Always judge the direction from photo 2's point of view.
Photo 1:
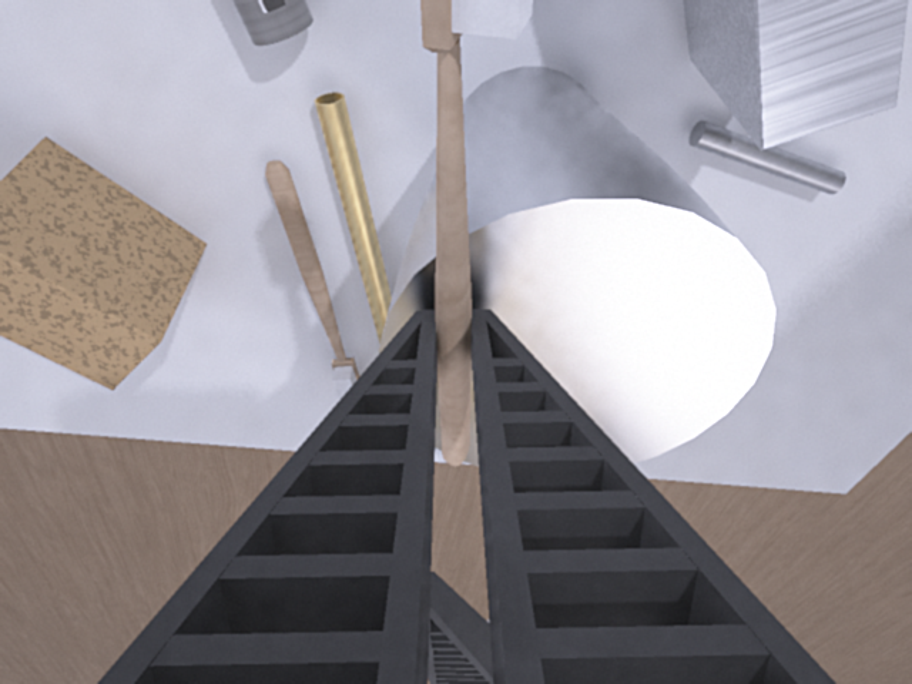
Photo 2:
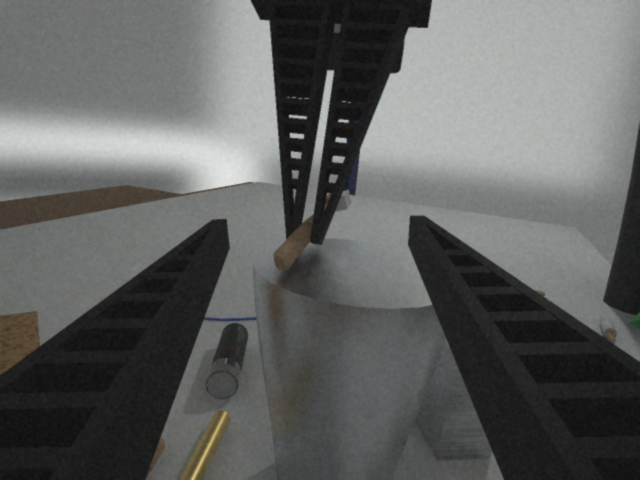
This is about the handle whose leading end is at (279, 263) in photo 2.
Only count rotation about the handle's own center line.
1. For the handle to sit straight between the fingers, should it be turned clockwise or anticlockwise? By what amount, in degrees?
18 deg clockwise
